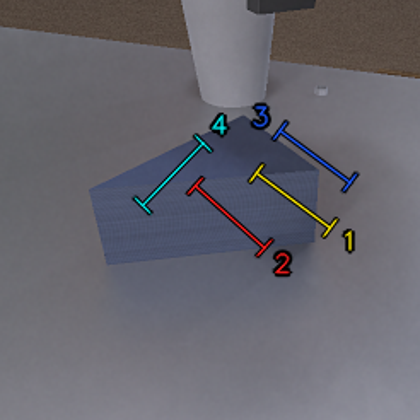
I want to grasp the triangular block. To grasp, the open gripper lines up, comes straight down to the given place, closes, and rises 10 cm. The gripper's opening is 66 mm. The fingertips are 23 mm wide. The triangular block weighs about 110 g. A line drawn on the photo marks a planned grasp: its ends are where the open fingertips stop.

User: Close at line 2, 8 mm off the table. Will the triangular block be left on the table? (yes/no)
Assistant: no
